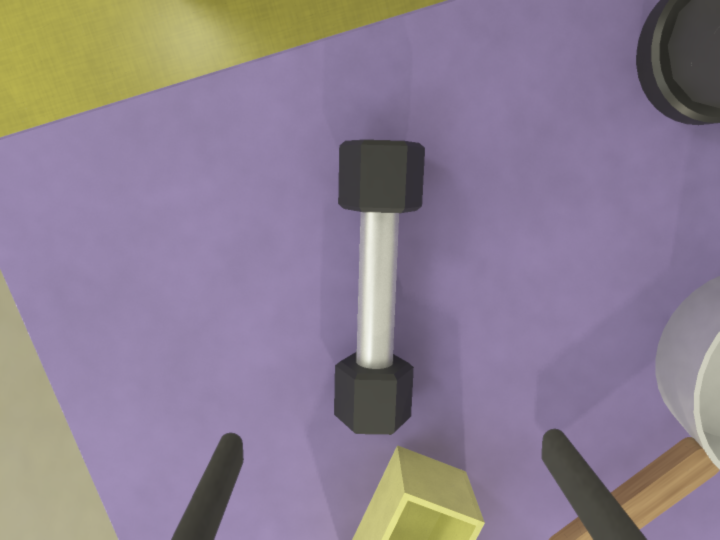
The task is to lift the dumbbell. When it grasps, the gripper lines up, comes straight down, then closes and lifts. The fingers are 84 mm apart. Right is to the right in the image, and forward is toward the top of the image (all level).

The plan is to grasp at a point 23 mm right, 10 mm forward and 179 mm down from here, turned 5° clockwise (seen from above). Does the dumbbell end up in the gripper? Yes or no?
No
